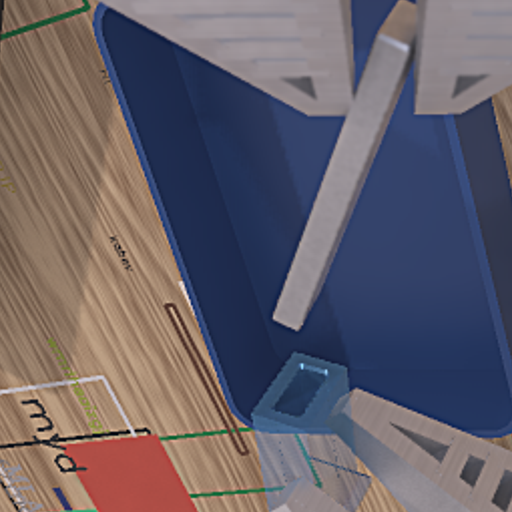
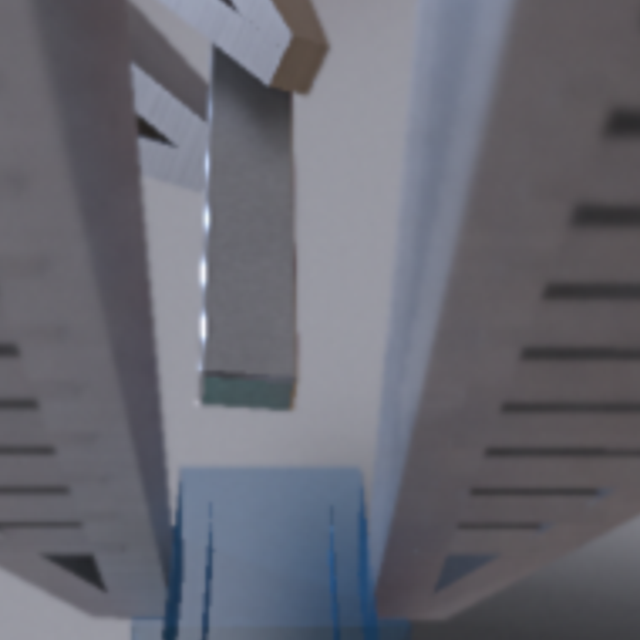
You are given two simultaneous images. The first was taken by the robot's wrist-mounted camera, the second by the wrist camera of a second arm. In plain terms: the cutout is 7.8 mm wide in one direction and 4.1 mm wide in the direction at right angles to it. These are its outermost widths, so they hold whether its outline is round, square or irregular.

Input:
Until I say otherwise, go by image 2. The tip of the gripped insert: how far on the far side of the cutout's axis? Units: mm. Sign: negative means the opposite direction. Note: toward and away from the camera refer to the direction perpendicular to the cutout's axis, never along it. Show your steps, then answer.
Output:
Image 2: tip at (247, 394), cutout at (270, 521)
Image 1: tip at (296, 305), cutout at (300, 389)
Let g be the gap along the axis, d the offset away from image 2's camera, and s the offset to the right in image 2
s ≈ -1.8 mm
In image 2 it looks 9.3 mm out along the axis: 0.42 g - 0.91 d - 0.02 s = 9.3
In image 1 it looks 9.7 mm out along the axis: 0.69 g + 0.4 d + 0.61 s = 9.7
Solving: g = 17.0 mm, d = -2.3 mm
So: -2.3
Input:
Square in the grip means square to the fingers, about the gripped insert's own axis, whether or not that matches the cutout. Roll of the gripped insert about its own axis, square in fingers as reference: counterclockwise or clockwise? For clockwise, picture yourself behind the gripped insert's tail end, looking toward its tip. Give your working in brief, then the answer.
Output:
Across its tip, its midline runs from (198, 390) to (296, 397)
Square in the fingers, that would run from (202, 378) to (291, 410)
So it's rolled about 20° clockwise
So: clockwise
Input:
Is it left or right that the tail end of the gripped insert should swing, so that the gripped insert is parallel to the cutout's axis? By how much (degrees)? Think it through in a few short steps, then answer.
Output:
Tip at (247, 394)
30 mm back along its center line: (249, 150)
If it were straight, that would be at (251, 270)
The difference has a component of 3.7 px left
At about 11.7 px/mm, that's 3.7 / 11.7 = 0.3 mm
Its tail end leans asin(0.3 / 30) = 1° that way, so its tip points right
So: 1° right
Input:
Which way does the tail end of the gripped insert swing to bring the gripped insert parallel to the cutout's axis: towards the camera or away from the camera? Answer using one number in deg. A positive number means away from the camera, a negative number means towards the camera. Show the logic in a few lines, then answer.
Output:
Tip at (247, 394)
30 mm back along its center line: (249, 150)
If it were straight, that would be at (251, 270)
The difference has a component of 126.9 px towards the camera
At about 11.52 px/mm, that's 126.9 / 11.52 = 11.0 mm
Its tail end leans asin(11.0 / 30) = 22° that way, so its tip points away from the camera
So: 22
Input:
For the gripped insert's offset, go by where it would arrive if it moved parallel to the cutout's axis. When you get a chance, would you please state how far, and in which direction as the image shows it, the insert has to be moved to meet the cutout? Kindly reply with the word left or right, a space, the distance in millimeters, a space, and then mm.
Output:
right 1.8 mm
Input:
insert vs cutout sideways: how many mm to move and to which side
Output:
1.8 mm, right
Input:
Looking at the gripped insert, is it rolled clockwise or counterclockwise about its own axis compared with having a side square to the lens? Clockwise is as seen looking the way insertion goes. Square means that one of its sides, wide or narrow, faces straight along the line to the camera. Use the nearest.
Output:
counterclockwise
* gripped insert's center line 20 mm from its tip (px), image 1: (339, 194)
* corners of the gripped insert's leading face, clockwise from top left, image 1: (294, 278), (320, 291), (297, 333), (270, 320)
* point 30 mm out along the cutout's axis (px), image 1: (274, 207)
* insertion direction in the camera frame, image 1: [0.04, 0.83, 0.56]
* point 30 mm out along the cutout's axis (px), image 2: (271, 362)
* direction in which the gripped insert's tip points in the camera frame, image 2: [0.03, 0.76, -0.65]
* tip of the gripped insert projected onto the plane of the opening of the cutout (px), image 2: (244, 489)
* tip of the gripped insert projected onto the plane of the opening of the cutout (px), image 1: (309, 404)
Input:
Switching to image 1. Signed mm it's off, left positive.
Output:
-1.0 mm
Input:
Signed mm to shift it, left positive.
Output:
1.0 mm
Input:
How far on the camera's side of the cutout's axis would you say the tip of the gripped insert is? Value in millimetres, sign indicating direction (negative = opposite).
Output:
2.7
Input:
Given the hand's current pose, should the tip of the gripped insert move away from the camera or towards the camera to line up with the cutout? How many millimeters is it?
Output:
2.7 mm away
